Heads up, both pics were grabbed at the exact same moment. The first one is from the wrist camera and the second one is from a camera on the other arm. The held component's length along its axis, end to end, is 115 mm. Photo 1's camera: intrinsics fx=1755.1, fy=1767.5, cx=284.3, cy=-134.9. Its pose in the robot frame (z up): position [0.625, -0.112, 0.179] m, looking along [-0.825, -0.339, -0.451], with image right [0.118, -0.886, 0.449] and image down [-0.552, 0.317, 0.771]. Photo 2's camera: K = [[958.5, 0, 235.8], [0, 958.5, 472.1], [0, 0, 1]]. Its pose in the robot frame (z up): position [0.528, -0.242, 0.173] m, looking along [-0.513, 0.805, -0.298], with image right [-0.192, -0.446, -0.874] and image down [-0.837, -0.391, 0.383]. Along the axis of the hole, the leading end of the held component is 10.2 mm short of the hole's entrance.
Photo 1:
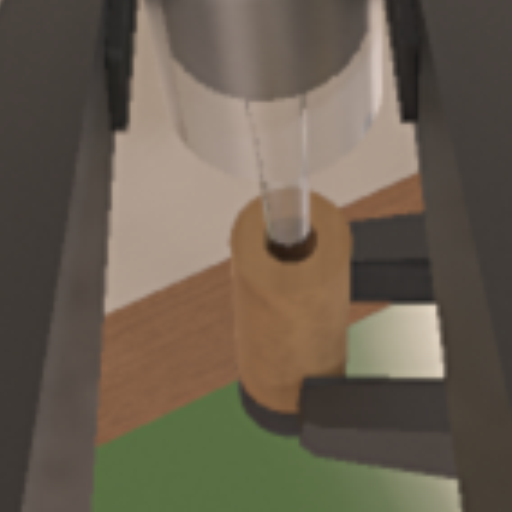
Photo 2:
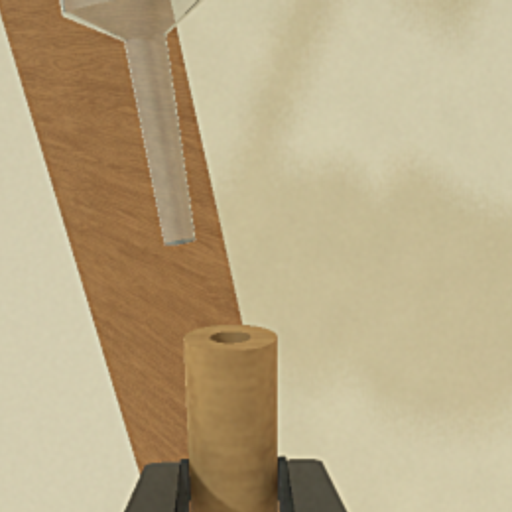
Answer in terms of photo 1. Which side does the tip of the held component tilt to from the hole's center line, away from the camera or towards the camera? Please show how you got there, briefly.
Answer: If it were straight, the held component would be seen about 32° from end-on
It's seen about 25° from end-on
Its tail end leans 32 - 25 = 7° towards the camera, so its tip points away from the camera
Answer: away
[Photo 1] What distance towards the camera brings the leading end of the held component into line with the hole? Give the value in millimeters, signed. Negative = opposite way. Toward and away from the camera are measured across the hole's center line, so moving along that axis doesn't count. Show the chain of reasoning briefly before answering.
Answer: Photo 1: tip at (287, 224), hole at (290, 239)
Photo 2: tip at (180, 242), hole at (230, 337)
Let g be the gap along the axis, d the offset away from photo 1's camera, and s the offset to the right in photo 1
s ≈ -0.2 mm
In photo 1 it looks 1.1 mm out along the axis: 0.53 g + 0.85 d = 1.1
In photo 2 it looks 9.9 mm out along the axis: 0.96 g - 0.01 d - 0.28 s = 9.9
Solving: g = 10.2 mm, d = -5.1 mm
Answer: -5.1
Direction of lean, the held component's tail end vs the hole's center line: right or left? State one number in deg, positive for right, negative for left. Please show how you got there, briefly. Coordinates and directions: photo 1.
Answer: Tip at (287, 224)
20 mm back along its center line: (274, 99)
If it were straight, that would be at (285, 66)
The difference has a component of 11.3 px left
At about 14.61 px/mm, that's 11.3 / 14.61 = 0.8 mm
Its tail end leans asin(0.8 / 20) = 2° that way, so its tip points right
Answer: -2
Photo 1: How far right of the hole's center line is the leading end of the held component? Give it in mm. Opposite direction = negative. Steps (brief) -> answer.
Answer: Tip at (287, 224), hole at (290, 239)
Gap along the axis ≈ 10.2 mm
Pushed straight in, it lands at (288, 293)
Its miss has a component of 2.2 px left
Scale that way ≈ 12.14 px/mm
Offset = 2.2 / 12.14 = 0.2 mm
Answer: -0.2
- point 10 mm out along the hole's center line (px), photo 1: (289, 171)
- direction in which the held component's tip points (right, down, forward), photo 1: [0.05, 0.59, 0.81]
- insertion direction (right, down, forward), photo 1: [0.01, 0.69, 0.72]
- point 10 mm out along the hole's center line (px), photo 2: (228, 243)
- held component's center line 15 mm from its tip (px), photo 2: (153, 88)
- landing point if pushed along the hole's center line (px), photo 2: (184, 337)
